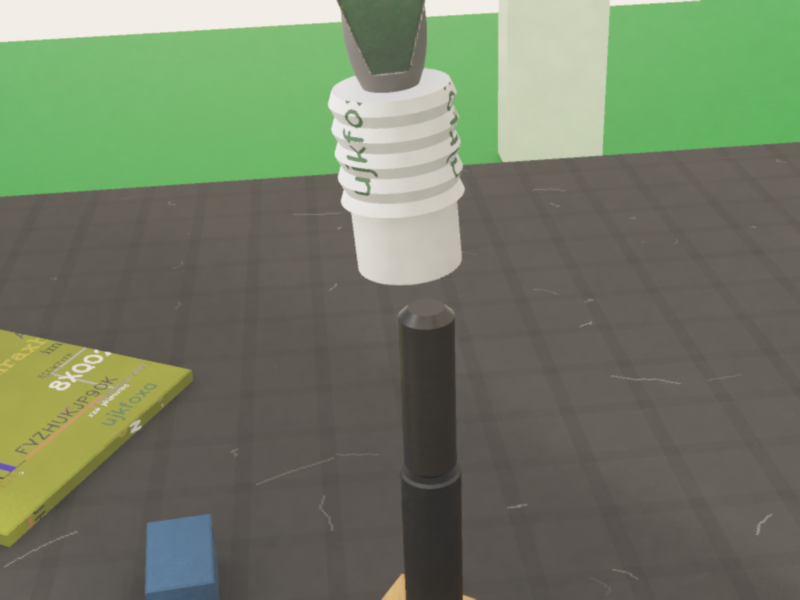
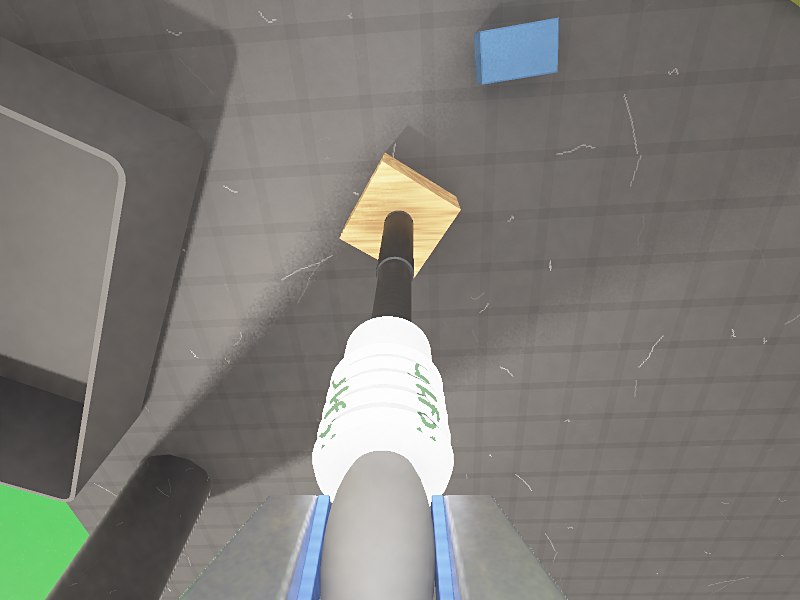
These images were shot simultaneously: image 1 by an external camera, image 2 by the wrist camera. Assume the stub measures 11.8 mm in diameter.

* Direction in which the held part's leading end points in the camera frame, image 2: [0.00, -0.43, 0.90]
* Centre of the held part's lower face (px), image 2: (388, 353)
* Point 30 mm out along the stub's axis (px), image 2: (383, 420)

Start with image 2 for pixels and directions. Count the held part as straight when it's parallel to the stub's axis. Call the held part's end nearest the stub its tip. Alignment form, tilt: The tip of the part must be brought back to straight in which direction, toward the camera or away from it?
The tip must be brought back 3.8° toward the camera.
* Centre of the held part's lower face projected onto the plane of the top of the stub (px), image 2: (390, 330)

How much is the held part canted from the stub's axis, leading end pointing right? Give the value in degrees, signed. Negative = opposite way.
-1.0
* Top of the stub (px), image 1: (426, 307)
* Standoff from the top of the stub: 10.3 mm
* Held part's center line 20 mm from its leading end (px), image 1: (400, 170)
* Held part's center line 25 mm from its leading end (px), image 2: (385, 423)
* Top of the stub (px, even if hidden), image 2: (389, 339)
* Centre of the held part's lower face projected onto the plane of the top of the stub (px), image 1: (411, 307)
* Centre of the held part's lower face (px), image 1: (410, 263)

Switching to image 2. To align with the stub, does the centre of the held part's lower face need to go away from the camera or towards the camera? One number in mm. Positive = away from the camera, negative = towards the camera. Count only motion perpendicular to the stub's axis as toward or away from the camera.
3.0

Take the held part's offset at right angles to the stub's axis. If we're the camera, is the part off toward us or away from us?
toward us

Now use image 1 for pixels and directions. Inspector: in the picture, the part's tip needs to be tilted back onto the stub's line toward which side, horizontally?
Left
